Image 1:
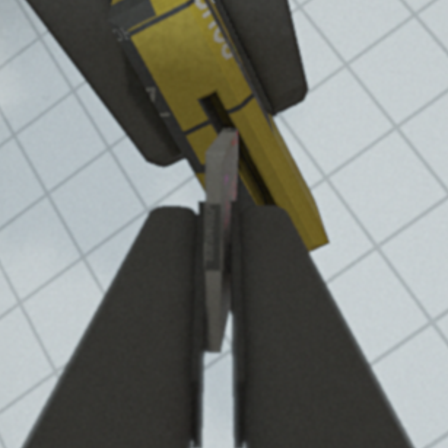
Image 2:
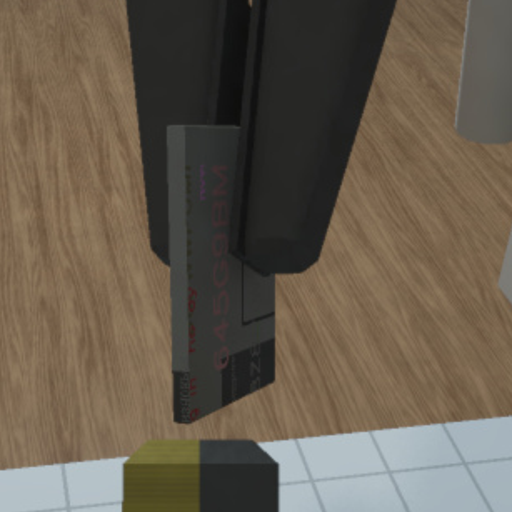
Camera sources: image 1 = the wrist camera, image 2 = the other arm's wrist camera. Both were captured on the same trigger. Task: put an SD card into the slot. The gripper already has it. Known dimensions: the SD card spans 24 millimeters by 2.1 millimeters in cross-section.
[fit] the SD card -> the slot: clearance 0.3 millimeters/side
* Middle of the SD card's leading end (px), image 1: (229, 207)
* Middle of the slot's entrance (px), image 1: (244, 162)
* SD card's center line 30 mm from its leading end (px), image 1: (214, 250)
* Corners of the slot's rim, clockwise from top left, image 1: (200, 99), (216, 91), (285, 221), (270, 229)
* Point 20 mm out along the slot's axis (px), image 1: (254, 219)
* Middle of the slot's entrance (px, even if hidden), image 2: (190, 445)
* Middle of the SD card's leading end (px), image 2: (227, 401)
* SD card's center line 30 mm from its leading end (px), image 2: (226, 144)
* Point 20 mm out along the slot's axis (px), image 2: (190, 277)
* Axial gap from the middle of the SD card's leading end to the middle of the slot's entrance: 5 mm
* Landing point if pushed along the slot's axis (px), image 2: (228, 446)
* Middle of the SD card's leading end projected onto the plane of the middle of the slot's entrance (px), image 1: (227, 192)

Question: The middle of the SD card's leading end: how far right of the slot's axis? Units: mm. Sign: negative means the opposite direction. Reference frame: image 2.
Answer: 4

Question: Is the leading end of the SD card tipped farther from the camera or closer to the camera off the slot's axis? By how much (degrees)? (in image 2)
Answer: Farther, 17.0°

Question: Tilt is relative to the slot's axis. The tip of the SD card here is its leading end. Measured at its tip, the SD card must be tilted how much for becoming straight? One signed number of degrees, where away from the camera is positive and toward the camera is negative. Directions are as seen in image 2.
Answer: -17.0°

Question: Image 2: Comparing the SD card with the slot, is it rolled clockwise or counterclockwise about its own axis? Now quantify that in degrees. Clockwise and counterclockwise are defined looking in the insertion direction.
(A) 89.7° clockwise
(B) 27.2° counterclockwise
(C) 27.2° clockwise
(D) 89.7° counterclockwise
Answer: C

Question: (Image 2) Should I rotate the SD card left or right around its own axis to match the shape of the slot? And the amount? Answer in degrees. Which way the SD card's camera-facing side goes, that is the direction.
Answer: Right, 27.2°

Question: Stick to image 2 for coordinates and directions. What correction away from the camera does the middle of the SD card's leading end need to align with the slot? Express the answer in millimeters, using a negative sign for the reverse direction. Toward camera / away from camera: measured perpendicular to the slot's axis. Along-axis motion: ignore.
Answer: -3

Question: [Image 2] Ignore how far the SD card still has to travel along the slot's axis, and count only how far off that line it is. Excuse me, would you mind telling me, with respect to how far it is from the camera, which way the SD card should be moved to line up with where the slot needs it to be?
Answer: Nearer the camera

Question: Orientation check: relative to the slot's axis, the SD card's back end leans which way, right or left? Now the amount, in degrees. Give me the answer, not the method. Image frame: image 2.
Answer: Left, 0.7°

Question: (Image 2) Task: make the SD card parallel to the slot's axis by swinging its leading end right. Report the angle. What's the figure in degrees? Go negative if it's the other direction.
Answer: -0.7
